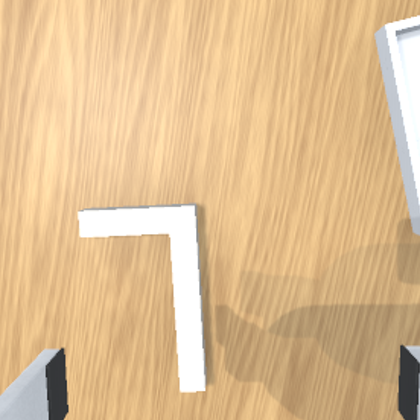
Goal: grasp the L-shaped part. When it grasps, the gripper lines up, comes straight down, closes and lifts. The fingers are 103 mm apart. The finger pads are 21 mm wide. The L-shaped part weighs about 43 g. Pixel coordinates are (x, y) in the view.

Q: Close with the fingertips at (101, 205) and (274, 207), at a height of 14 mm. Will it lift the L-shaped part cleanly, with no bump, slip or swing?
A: No.
